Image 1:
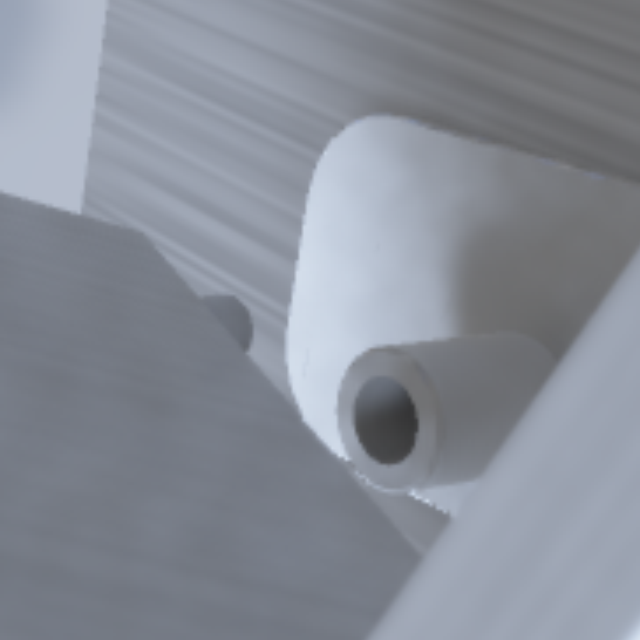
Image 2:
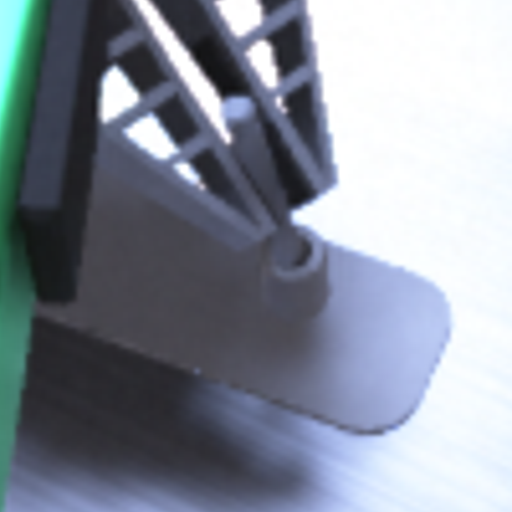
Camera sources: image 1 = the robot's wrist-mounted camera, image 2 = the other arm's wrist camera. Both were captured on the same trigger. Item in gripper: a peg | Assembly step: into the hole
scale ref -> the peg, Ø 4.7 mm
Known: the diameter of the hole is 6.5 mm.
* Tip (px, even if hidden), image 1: (231,326)
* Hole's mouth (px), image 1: (384,420)
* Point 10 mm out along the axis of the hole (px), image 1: (282,435)
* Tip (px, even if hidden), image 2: (289,254)
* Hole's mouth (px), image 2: (291,251)
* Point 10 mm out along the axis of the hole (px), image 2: (288,218)
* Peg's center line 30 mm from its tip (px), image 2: (245,134)
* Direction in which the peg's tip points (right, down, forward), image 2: [0.16, 0.55, 0.82]
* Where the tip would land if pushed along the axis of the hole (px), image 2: (294,295)
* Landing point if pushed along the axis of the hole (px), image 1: (366,313)
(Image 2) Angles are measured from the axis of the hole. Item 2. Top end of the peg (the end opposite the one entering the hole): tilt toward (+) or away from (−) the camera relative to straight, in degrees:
-4.8°
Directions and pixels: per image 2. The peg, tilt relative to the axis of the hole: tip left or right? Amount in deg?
Right, 7.6°
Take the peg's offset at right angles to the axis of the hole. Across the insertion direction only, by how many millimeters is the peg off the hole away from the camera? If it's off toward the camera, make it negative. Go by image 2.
-7.8 mm
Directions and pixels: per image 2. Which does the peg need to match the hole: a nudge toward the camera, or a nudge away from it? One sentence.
It needs a nudge away from the camera.
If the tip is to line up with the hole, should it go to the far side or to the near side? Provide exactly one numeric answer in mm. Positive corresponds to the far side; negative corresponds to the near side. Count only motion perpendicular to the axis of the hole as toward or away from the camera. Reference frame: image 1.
-0.4
